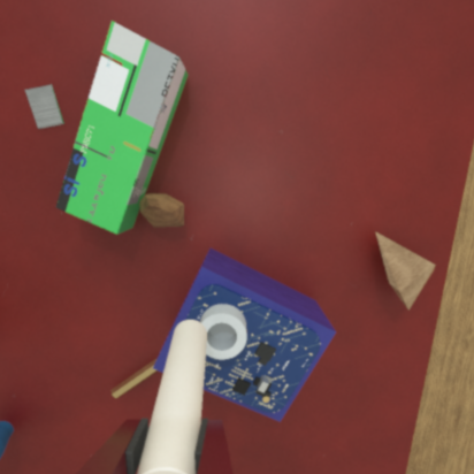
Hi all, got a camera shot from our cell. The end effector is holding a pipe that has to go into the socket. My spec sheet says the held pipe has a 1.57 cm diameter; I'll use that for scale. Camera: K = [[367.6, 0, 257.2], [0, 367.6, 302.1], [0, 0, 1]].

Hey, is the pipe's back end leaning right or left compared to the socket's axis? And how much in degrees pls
3.3° right
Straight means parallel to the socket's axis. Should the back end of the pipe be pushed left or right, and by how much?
Left, 3.3°
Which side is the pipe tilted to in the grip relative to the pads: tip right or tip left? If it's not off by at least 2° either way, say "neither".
Left
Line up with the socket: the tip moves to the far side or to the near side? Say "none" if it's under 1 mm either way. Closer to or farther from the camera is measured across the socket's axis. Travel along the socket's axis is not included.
Far side
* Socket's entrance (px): (221, 336)
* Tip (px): (190, 334)
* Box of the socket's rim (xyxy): [206, 322, 237, 350]
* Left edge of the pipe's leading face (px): (174, 331)
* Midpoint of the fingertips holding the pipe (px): (175, 428)
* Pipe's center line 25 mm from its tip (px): (186, 362)
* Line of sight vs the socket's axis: 23.6°
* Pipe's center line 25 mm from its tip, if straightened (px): (183, 358)
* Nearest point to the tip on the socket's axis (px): (220, 353)
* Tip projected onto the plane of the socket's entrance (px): (195, 319)
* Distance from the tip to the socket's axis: 17.1 mm
